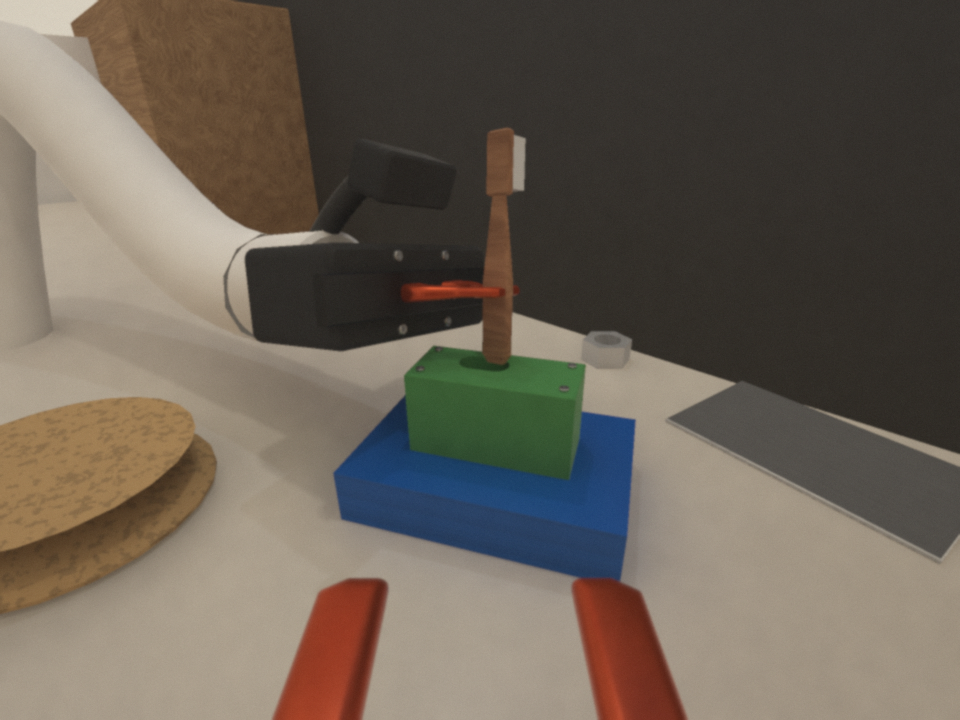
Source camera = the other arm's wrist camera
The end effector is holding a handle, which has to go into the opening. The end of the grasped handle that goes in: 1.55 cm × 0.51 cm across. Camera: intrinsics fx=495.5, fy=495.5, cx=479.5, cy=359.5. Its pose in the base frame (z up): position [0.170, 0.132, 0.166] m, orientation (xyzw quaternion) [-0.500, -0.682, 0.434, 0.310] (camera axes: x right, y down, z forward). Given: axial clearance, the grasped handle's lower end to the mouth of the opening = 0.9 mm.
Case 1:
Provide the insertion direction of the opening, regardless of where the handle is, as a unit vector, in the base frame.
[0.00, 0.00, -1.00]
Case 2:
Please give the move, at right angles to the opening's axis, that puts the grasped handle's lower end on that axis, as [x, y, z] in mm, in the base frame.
[0.7, -5.5, 0.0]
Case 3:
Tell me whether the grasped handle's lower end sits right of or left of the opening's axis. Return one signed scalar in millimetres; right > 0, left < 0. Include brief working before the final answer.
Lower end at (496, 362), opening at (484, 363)
Gap along the axis ≈ 0.9 mm
Pushed straight in, it lands at (496, 364)
Its miss has a component of 12.1 px right
Scale that way ≈ 2.21 px/mm
Offset = 12.1 / 2.21 = 5.5 mm
Answer: 5.5
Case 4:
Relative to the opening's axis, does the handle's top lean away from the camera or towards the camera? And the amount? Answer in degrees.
away, 14 degrees
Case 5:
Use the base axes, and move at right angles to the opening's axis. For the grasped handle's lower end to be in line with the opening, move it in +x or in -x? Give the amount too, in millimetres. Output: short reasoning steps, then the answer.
Move right ≈ -5.5 mm, along [-0.29, 0.96, 0.00]
Move away from the camera ≈ 0.9 mm, along [-0.96, -0.29, 0.00]
x: -5.5 × -0.29 + 0.9 × -0.96 = 0.7 mm
Answer: +x, 0.7 mm
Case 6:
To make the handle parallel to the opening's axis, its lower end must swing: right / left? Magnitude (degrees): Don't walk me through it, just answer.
right, 1 degree
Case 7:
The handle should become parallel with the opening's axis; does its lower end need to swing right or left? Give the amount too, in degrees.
right, 1 degree
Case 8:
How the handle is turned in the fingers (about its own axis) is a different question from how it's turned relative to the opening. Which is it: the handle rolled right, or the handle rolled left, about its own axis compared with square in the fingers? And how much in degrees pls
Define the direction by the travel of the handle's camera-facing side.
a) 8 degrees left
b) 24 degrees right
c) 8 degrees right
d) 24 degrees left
a
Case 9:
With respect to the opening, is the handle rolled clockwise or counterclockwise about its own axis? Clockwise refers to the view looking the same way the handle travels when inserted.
clockwise
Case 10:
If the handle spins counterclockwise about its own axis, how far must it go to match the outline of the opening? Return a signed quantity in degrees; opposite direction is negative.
24
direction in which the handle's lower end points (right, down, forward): [-0.01, 0.98, 0.20]
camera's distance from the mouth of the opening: 22.5 cm
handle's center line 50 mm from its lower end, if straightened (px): (496, 252)
